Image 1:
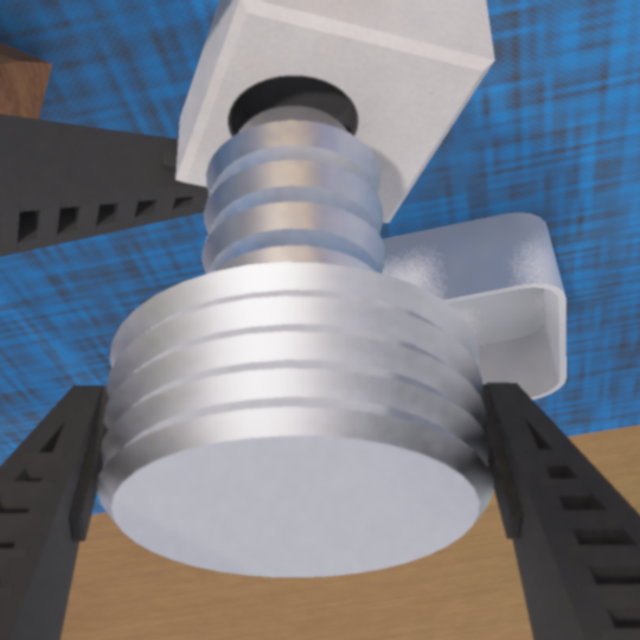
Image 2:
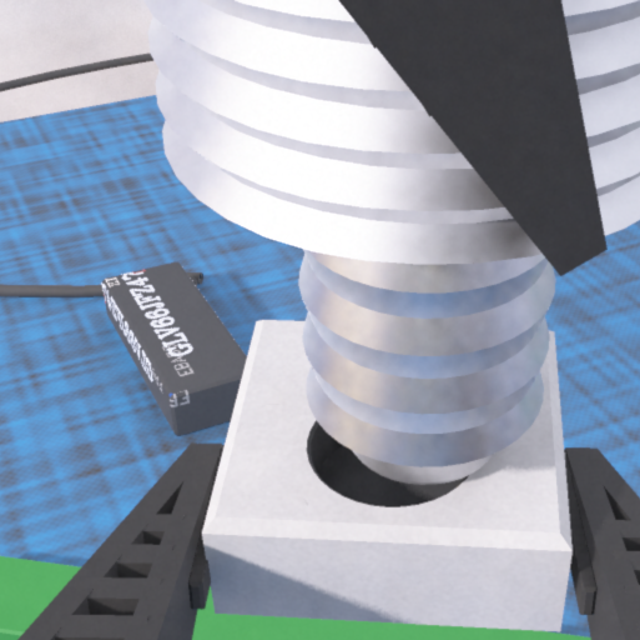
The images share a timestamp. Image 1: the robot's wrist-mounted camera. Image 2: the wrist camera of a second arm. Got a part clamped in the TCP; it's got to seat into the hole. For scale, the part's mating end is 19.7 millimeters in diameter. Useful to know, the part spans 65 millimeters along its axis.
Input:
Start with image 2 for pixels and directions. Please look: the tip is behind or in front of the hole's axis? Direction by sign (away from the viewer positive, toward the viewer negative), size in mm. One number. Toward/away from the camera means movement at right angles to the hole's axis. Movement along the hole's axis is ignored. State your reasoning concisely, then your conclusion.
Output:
Image 2: tip at x=423, y=430, hole at x=392, y=444
Image 1: tip at x=293, y=145, hole at x=293, y=123
Let g be the gap along the axis, d the offset away from image 2's camera, and s the offset to the right in image 2
s ≈ 3.8 mm
In image 2 it looks 1.6 mm out along the axis: 0.73 g + 0.69 d - 0.01 s = 1.6
In image 1 it looks 0.0 mm across the axis (right is positive): 0.96 d - 0.27 s = 0.0
Solving: g = 1.2 mm, d = 1.1 mm
Answer: 1.1
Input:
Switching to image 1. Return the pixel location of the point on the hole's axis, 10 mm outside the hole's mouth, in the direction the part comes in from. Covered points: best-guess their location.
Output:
x=293, y=170
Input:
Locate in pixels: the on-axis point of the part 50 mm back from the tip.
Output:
x=294, y=413
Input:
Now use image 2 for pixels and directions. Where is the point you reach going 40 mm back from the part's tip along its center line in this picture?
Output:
x=429, y=139
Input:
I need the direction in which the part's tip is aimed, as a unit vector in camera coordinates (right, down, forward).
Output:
[0.01, 0.78, 0.63]
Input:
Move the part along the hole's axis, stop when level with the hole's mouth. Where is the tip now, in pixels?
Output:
x=423, y=438
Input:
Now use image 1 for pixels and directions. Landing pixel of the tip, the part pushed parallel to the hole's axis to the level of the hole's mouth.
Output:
x=293, y=139
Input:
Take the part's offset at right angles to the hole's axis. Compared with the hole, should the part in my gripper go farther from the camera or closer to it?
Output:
It should go closer to the camera.
